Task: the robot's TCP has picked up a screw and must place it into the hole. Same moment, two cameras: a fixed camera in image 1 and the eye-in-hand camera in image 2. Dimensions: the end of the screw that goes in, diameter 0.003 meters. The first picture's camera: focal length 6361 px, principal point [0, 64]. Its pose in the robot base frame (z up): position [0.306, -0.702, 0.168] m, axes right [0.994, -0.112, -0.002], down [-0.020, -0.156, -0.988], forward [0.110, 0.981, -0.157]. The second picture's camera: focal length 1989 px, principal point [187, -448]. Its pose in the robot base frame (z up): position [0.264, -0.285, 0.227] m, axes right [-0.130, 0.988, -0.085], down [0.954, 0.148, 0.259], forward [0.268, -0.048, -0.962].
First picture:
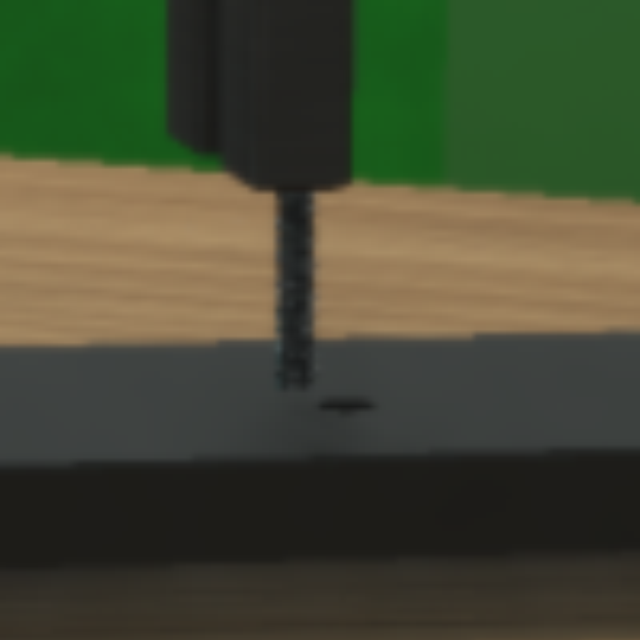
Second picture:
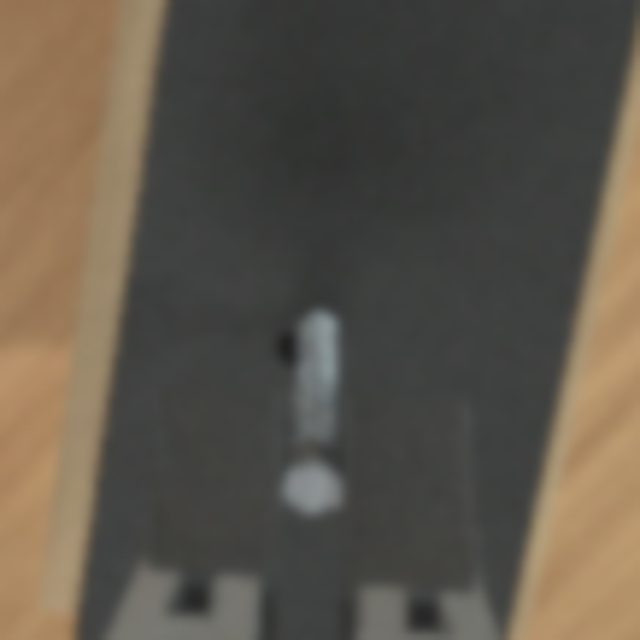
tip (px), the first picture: [294, 386]
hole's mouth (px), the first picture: [346, 405]
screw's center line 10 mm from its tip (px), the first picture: [295, 245]
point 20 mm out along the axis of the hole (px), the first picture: [348, 121]
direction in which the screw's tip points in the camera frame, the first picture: [0.00, 0.99, 0.16]
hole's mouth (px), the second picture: [297, 349]
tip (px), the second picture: [317, 327]
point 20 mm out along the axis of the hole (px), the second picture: [288, 512]
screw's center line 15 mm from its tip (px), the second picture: [313, 445]
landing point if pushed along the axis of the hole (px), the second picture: [317, 319]
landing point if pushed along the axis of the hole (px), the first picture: [294, 402]
